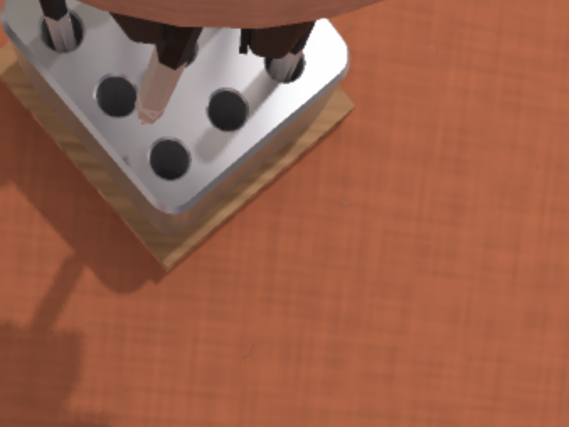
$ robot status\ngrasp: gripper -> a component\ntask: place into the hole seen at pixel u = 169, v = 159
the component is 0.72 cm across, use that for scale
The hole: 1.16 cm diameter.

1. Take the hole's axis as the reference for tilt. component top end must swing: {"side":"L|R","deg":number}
{"side":"L","deg":10}
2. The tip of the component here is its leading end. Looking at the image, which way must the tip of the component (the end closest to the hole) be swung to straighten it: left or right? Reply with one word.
right
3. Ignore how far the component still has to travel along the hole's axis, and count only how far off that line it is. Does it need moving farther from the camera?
No.
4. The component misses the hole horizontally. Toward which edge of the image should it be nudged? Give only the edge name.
right
